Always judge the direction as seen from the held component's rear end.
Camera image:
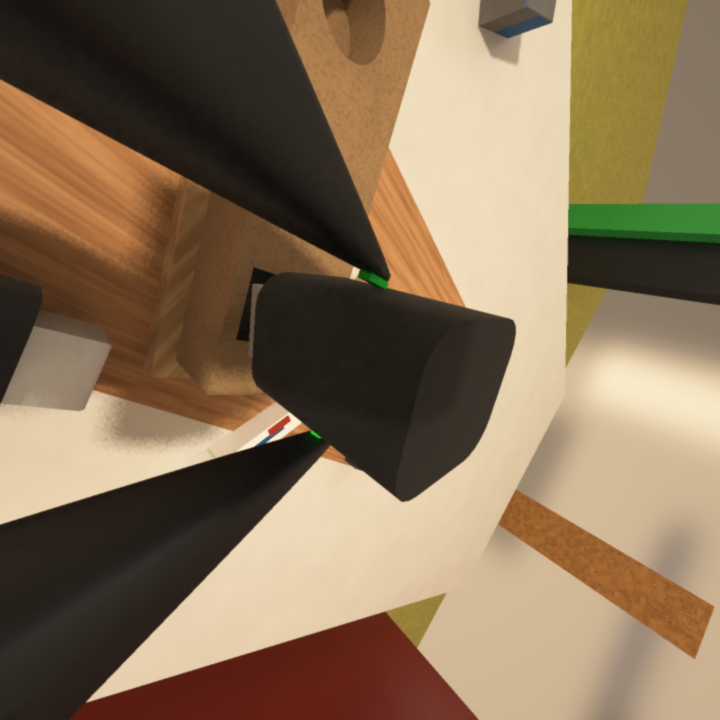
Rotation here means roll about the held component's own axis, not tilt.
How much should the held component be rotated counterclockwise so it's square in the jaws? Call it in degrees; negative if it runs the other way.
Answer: -11
